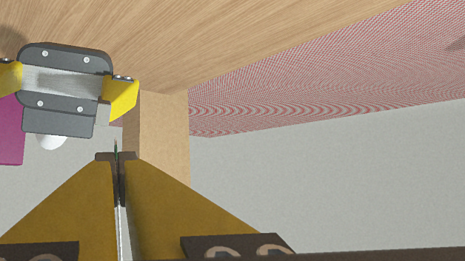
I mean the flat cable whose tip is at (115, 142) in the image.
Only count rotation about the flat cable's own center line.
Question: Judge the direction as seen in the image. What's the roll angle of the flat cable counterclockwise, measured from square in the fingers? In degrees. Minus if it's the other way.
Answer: -1.1
